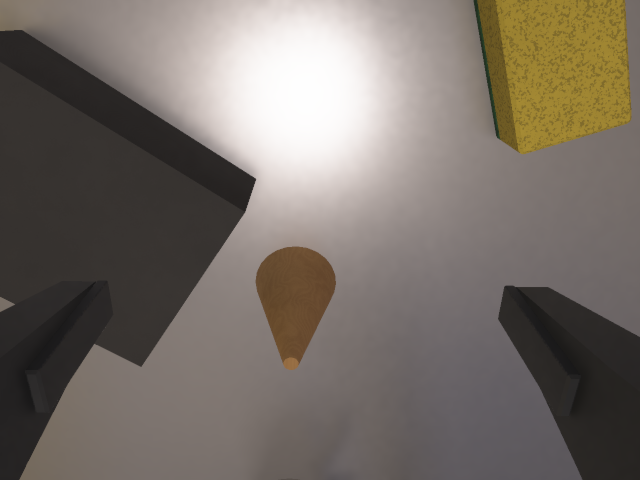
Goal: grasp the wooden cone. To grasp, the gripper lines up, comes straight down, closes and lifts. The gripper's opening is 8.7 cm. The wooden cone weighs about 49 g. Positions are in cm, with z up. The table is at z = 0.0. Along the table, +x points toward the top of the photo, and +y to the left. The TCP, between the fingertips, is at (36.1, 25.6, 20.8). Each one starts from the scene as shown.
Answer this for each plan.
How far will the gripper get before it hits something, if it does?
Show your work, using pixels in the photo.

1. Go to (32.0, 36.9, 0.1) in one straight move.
Path of the gripper's tip: (307, 299) to (129, 188)
Height above the table: 20.8 cm to 0.1 cm
After 17.4 cm, a finger hits the box at (66, 207).
Answer: About 17.4 cm

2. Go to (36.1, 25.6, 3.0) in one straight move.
Path of the gripper's tip: (307, 299) to (310, 131)
Height above the table: 20.8 cm to 3.0 cm
Nothing is in the way.
Answer: All the way
